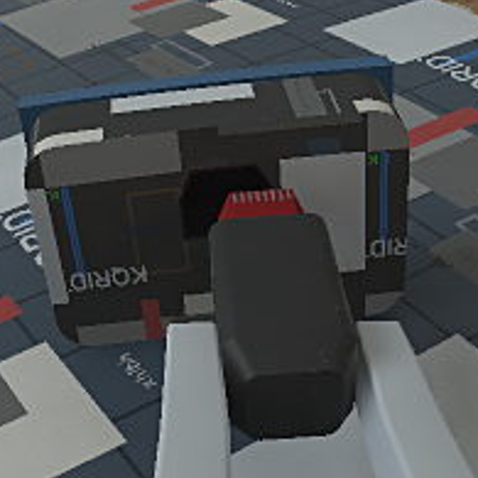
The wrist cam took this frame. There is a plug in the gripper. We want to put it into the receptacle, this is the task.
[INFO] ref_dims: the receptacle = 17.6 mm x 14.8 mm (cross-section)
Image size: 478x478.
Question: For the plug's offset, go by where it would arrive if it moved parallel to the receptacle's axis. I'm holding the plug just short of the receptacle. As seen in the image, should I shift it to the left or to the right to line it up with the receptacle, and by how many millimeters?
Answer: To the left, 5.9 mm
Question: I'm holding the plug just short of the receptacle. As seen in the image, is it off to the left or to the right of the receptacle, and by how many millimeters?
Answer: To the right, 5.9 mm
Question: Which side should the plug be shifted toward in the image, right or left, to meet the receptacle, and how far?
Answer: Left, 5.9 mm
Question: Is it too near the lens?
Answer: No
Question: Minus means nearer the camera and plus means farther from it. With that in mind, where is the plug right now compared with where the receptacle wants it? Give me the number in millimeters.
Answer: +3.1 mm
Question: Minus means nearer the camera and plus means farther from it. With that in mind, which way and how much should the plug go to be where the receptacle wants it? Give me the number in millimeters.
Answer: -3.1 mm
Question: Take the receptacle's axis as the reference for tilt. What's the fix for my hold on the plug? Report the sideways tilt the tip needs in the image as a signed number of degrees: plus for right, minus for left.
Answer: -2°
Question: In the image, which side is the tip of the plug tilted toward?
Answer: Right
